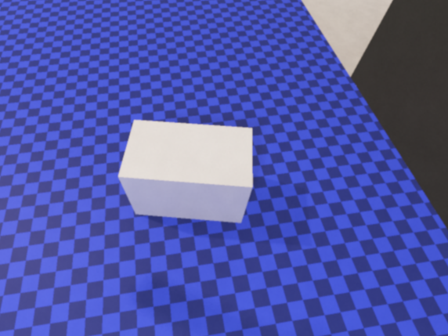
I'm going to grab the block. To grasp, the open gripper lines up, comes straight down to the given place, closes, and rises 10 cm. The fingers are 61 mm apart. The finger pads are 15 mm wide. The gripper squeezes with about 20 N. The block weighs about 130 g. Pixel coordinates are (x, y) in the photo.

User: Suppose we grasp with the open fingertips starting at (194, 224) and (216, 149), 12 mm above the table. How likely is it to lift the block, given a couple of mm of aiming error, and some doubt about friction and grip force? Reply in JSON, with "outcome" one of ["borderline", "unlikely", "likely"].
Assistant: {"outcome": "likely"}
